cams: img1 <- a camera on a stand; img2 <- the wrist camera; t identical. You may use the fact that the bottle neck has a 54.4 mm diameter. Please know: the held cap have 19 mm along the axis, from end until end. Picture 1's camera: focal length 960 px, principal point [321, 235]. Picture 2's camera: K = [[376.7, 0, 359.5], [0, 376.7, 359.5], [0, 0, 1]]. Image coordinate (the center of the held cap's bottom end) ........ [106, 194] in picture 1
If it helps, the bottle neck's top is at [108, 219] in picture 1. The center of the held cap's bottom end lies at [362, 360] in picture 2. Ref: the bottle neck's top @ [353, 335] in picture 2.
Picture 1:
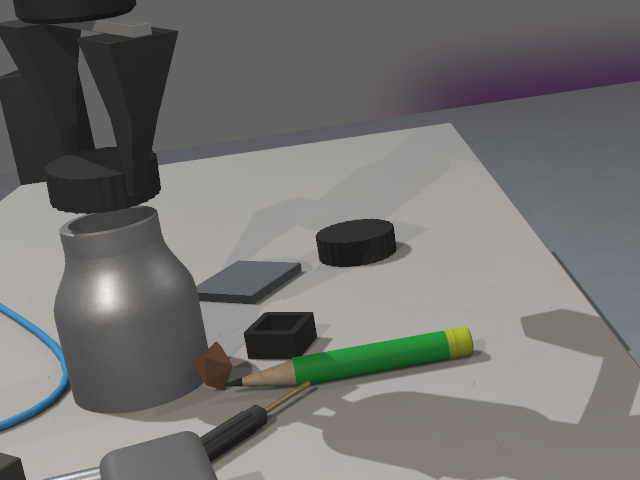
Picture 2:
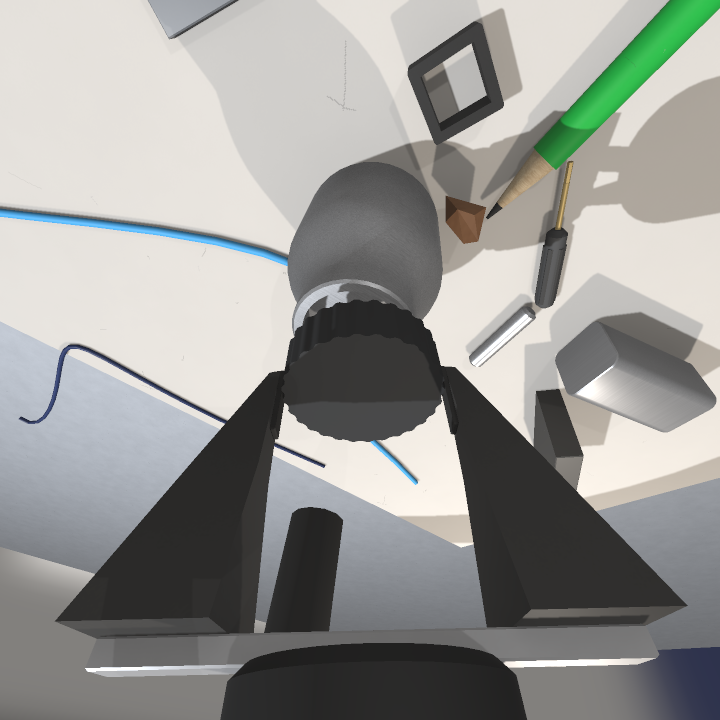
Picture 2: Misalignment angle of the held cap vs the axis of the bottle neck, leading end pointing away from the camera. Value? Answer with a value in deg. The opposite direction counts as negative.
1

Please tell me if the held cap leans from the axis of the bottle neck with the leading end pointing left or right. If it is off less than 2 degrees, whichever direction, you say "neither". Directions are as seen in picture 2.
Left

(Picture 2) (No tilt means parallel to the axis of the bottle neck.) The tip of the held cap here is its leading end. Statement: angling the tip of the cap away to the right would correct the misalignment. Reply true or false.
true
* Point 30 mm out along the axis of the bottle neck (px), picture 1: [96, 166]
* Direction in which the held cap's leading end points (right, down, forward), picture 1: [0.06, 0.93, 0.36]
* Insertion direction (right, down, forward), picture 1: [0.15, 0.95, 0.28]
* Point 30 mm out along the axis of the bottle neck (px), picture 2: [344, 386]
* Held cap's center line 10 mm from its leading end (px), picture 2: [362, 378]
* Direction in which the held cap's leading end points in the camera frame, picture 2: [-0.02, -0.69, 0.72]
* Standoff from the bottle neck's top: 15 mm
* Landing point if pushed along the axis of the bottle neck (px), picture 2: [365, 337]
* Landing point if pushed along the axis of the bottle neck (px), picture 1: [111, 220]

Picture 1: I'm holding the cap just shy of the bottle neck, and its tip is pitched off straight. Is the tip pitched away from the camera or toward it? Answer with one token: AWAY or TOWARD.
AWAY
